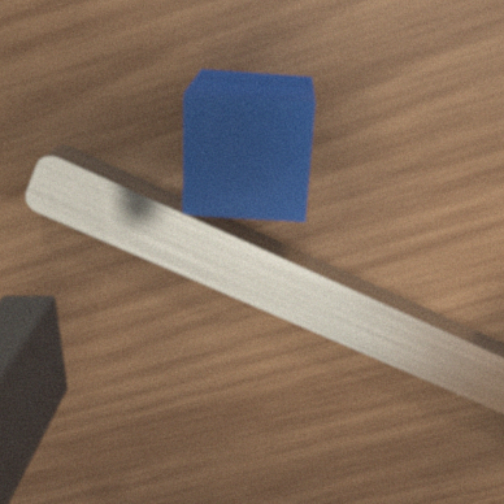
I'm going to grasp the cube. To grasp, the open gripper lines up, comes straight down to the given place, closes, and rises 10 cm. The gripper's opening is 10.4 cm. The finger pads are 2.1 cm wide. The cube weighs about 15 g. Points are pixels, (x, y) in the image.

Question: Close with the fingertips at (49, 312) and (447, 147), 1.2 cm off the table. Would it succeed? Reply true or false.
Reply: false
